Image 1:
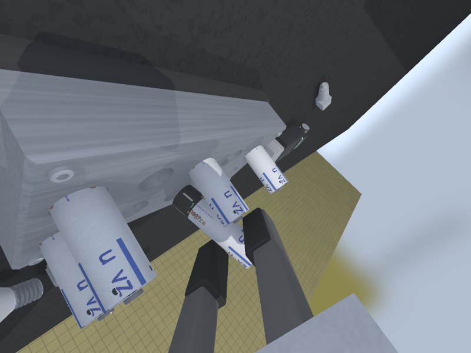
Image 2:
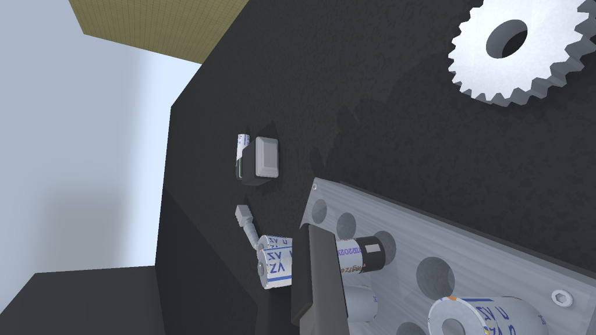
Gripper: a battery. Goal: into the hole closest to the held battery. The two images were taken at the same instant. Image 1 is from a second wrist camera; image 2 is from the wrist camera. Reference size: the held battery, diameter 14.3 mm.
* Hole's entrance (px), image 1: x=176, y=193
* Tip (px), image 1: x=181, y=194
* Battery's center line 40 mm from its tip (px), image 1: x=240, y=243
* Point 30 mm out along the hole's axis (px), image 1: x=207, y=240
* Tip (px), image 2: x=375, y=252
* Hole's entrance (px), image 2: x=382, y=248
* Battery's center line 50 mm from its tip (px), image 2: x=262, y=268
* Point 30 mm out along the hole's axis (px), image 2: x=327, y=241
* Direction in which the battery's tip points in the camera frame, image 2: [0.94, -0.02, 0.34]
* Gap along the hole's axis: 0.0025 m
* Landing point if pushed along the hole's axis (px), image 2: x=379, y=253
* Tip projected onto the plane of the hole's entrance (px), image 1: x=179, y=191

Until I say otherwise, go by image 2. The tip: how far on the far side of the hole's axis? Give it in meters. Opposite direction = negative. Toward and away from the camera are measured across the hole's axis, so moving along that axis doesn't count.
0.0012

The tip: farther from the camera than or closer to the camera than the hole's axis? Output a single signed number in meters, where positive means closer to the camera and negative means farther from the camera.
-0.0012

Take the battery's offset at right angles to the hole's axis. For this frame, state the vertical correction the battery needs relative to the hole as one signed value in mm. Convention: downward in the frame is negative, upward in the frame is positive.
+2.3 mm

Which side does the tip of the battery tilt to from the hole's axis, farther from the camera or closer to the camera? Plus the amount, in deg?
Closer, 12°

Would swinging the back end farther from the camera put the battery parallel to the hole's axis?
No

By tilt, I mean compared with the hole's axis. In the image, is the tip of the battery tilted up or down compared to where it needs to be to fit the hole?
up

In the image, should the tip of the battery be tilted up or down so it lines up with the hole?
down
